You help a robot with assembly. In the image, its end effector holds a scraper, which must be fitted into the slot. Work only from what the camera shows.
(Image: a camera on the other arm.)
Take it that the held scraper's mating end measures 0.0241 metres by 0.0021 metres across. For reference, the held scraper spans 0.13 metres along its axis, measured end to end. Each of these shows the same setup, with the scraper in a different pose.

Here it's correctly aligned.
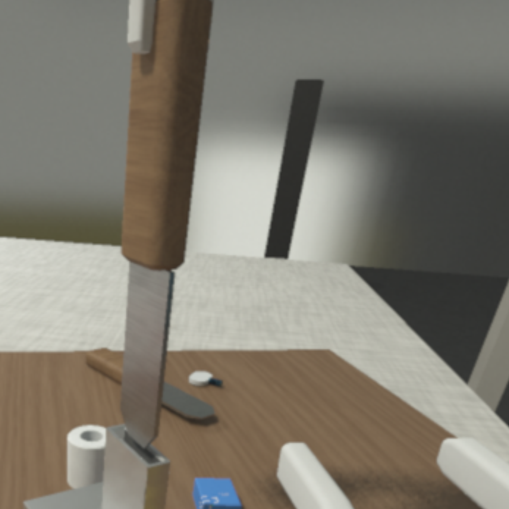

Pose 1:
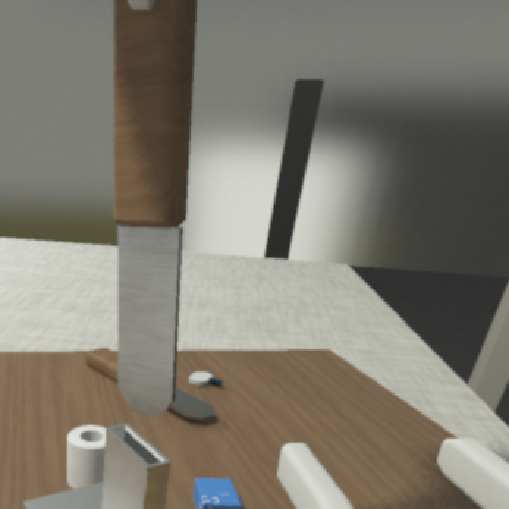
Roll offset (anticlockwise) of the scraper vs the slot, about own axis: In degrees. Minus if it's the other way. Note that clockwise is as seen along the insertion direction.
21.5
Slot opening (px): [136, 443]

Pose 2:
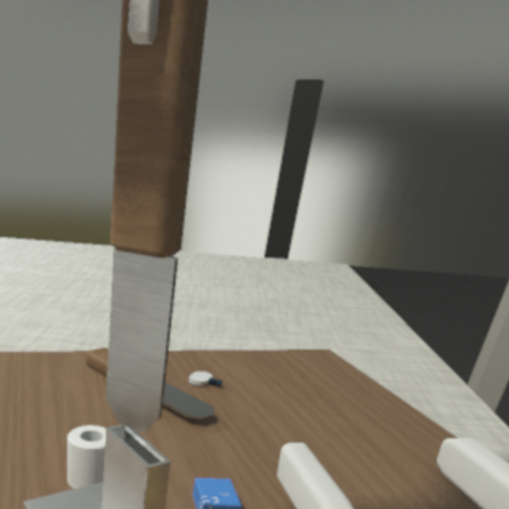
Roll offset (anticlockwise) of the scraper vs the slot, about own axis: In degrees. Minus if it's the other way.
24.2
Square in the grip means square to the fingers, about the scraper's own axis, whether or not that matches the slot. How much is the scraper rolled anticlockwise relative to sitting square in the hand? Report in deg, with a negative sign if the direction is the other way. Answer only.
0.0
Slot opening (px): [136, 443]
